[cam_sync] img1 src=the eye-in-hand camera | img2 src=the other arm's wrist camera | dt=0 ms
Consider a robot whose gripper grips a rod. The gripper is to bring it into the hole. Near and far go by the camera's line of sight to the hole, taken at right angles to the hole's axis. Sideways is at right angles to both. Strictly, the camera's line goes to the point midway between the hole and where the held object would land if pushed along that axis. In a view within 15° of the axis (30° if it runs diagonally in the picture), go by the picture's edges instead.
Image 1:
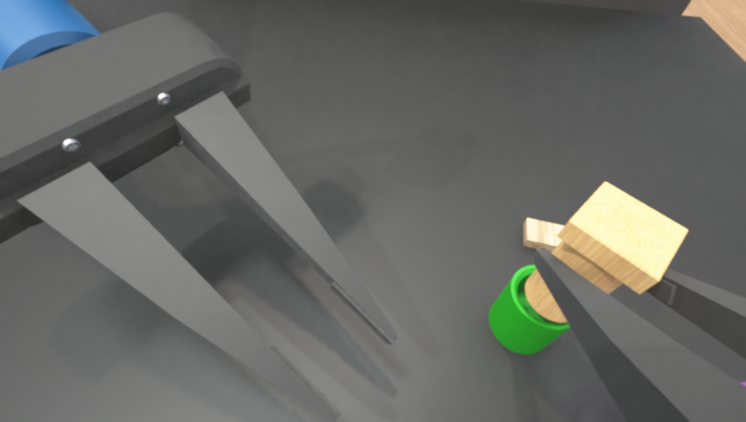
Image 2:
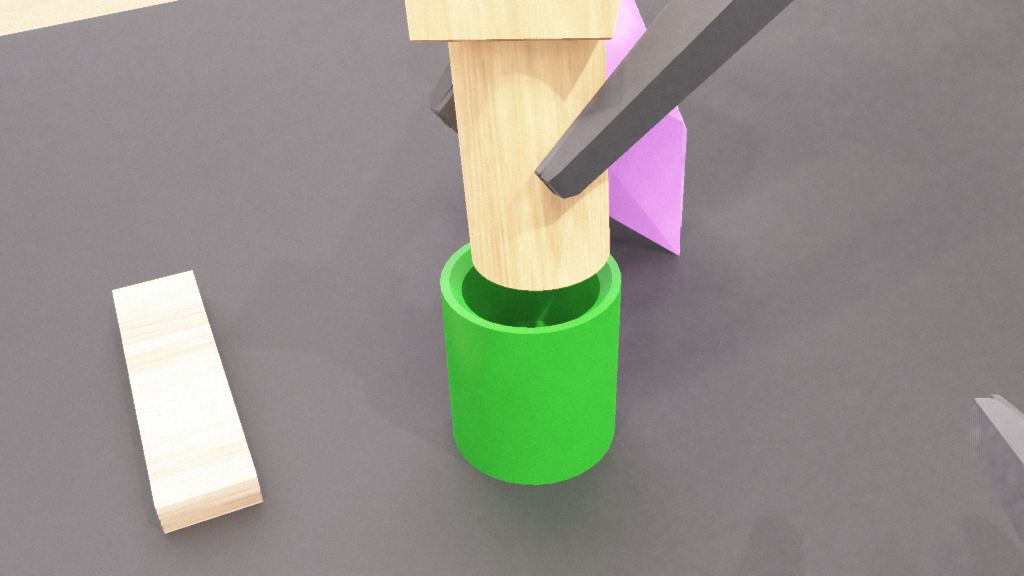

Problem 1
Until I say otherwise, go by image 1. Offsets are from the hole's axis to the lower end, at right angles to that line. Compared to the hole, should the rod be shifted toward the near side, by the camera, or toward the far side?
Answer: Toward the far side, 1.4 mm.
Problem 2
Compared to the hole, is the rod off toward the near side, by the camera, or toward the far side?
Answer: Toward the near side, 1.4 mm.
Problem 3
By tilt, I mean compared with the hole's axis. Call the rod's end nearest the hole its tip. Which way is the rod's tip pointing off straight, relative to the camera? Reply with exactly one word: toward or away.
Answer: toward
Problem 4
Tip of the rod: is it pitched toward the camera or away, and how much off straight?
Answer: Toward, 2.8°
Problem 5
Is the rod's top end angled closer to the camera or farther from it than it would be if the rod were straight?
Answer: It's angled farther from the camera.
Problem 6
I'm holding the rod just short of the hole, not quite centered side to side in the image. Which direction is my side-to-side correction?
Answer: Leftward.
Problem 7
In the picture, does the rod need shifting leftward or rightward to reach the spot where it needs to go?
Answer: It needs shifting leftward.
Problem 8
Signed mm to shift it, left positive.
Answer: 1.9 mm
